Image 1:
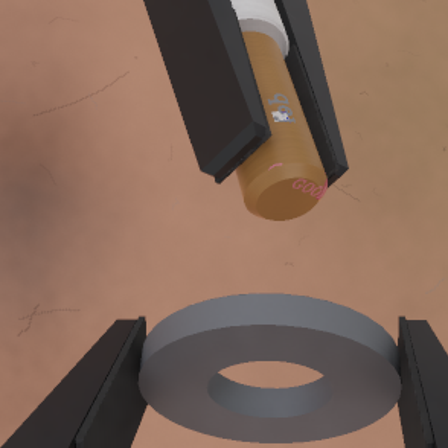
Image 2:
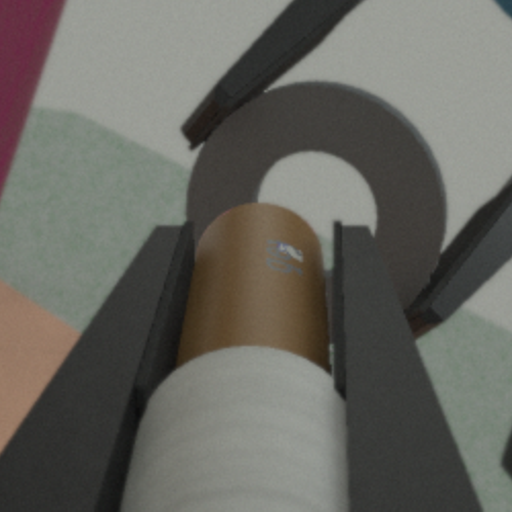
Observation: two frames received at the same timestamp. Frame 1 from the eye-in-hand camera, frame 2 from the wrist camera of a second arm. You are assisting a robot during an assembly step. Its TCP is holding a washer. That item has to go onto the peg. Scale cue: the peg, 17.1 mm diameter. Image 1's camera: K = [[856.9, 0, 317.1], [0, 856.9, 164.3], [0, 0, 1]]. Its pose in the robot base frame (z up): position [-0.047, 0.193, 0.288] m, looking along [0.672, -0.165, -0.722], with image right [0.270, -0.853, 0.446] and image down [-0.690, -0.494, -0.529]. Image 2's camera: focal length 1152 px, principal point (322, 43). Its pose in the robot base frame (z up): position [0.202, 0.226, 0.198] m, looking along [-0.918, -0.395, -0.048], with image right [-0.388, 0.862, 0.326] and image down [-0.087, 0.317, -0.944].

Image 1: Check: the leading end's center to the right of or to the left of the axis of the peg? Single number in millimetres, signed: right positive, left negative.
-11.2

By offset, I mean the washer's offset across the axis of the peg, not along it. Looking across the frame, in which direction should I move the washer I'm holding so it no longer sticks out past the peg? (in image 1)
To the right.

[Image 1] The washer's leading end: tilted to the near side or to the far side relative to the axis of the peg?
Far side

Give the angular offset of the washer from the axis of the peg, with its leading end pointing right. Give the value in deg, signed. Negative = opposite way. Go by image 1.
15

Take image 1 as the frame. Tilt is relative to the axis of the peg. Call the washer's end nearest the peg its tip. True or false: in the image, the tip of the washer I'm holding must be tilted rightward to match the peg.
False
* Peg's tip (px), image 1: (288, 199)
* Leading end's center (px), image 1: (271, 360)
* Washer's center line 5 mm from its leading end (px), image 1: (270, 387)
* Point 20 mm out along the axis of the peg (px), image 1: (315, 283)
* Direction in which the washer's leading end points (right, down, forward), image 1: [0.00, -0.76, 0.65]
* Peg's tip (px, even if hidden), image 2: (260, 256)
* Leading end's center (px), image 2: (312, 215)
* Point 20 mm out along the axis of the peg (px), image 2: (263, 199)
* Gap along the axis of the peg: 32.8 mm
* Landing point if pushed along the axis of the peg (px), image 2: (317, 309)
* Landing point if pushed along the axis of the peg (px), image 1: (232, 212)
